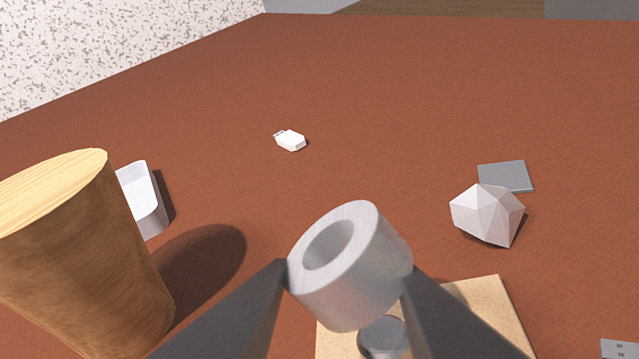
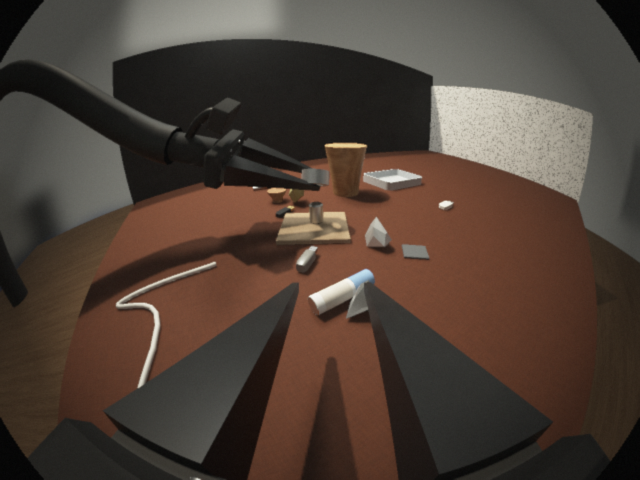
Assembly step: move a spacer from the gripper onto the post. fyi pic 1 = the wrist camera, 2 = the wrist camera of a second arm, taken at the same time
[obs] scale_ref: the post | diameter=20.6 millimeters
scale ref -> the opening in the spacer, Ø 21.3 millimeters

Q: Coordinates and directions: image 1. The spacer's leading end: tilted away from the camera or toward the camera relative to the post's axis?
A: toward
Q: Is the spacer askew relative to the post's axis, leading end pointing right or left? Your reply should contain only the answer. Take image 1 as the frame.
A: right
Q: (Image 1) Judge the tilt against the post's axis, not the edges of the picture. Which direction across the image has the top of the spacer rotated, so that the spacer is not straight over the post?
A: Left
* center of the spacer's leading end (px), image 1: (363, 282)
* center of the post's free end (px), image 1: (381, 333)
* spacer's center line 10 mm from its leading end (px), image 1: (345, 263)
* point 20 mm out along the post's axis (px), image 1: (369, 298)
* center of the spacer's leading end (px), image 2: (315, 184)
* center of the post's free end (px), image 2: (315, 203)
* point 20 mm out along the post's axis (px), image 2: (315, 190)
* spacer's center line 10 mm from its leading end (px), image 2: (315, 177)
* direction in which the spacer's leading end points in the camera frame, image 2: [-0.06, 0.99, 0.14]
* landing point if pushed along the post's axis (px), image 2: (315, 203)
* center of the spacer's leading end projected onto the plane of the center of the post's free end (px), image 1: (381, 333)
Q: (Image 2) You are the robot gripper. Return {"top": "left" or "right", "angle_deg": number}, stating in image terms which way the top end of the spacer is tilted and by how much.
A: {"top": "right", "angle_deg": 6}
